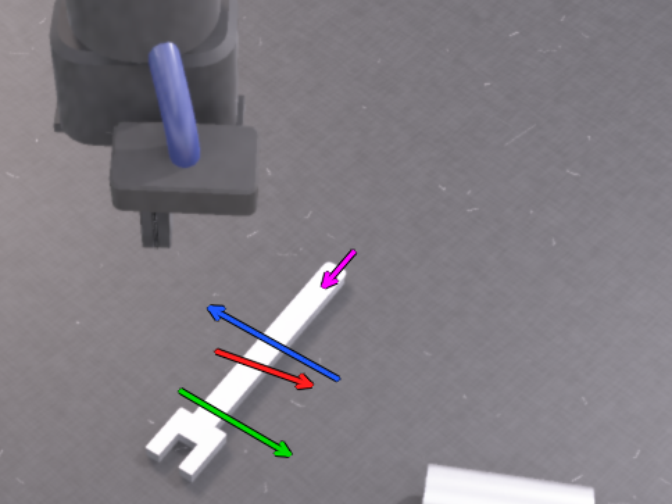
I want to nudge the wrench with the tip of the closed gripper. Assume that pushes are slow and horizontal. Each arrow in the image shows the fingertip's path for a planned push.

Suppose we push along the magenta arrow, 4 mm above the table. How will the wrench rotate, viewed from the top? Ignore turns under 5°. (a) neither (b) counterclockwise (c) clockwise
a
